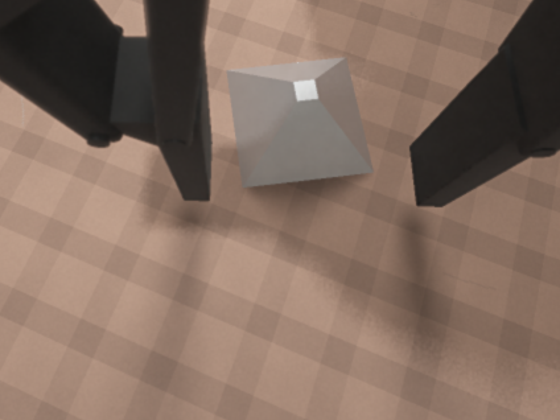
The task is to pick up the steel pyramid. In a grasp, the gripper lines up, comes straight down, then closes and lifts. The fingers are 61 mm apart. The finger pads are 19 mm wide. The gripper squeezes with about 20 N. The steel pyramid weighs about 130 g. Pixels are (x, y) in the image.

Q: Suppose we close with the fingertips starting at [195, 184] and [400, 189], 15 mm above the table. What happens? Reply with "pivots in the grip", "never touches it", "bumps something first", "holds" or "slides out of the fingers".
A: never touches it
